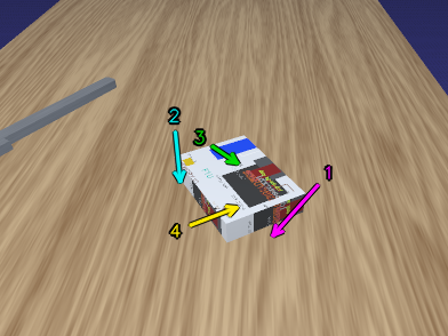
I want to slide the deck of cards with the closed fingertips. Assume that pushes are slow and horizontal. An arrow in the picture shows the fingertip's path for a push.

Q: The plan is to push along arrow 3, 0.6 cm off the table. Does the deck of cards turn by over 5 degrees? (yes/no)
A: yes
